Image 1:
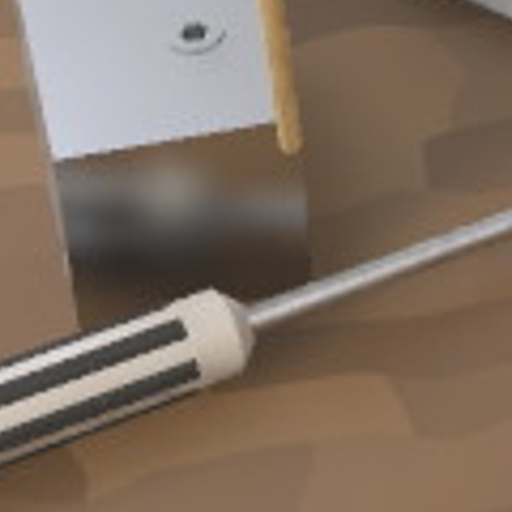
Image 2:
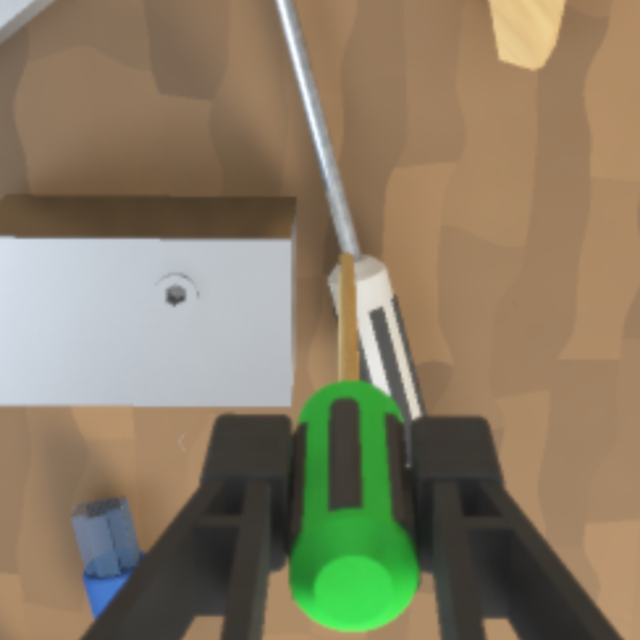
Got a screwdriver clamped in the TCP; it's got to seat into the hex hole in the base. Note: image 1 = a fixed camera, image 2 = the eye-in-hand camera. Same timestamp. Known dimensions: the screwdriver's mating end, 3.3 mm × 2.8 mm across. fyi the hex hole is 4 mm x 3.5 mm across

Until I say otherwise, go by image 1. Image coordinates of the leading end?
(291, 146)
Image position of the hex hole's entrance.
(194, 31)
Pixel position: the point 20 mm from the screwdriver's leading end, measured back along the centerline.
(275, 35)
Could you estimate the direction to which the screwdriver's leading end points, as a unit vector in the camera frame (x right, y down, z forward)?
[0.07, 0.78, 0.63]
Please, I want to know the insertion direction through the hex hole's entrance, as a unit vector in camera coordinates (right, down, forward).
[0.04, 0.79, 0.62]
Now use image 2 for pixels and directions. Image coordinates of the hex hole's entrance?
(175, 295)
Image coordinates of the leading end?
(346, 258)
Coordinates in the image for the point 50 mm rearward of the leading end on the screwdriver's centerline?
(348, 366)
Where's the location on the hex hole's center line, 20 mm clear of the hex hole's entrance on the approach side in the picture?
(162, 331)
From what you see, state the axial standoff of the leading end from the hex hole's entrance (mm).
3 mm
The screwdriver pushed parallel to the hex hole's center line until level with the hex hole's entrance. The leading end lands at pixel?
(346, 254)
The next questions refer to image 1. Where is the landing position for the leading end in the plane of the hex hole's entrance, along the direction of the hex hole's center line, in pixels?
(293, 161)
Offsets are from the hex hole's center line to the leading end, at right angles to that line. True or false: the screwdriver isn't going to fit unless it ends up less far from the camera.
False
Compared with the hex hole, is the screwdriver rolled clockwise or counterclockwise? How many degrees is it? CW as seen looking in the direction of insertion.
Hard to tell from this view: probably between 11.0 degrees clockwise and 28.0 degrees counterclockwise. A closer look or another angle would help.
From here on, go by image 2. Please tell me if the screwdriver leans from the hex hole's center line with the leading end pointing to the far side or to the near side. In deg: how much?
Near side, 1.9 degrees
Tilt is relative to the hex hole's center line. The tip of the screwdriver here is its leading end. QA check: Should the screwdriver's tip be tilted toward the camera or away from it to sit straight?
The tip should be tilted 1.9° away from the camera.
